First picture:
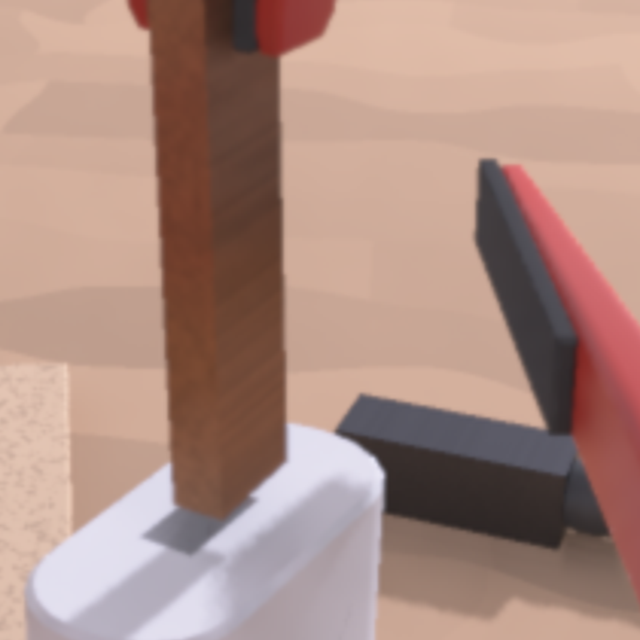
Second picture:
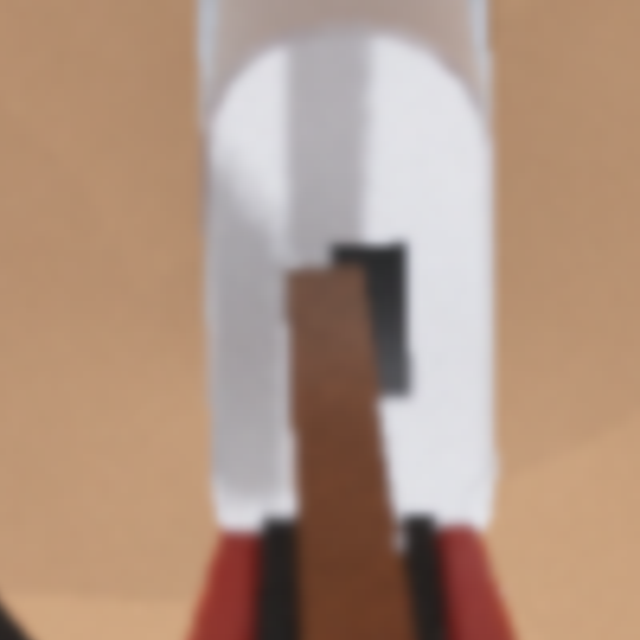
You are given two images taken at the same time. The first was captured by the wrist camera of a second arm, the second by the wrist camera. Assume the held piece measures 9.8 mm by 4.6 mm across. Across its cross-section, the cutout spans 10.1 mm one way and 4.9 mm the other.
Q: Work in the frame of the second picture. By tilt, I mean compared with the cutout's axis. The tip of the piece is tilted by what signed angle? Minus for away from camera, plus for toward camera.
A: -3°
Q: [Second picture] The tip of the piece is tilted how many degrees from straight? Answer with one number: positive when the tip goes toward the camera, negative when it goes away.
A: -3°
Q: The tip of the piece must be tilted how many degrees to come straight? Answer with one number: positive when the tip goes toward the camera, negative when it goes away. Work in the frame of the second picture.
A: +3°
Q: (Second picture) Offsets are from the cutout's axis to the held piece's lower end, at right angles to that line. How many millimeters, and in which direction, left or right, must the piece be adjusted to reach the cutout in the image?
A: 2.7 mm, right
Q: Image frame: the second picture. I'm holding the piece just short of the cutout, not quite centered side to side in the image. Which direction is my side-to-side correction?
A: Rightward.
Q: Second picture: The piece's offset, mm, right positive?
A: -2.7 mm
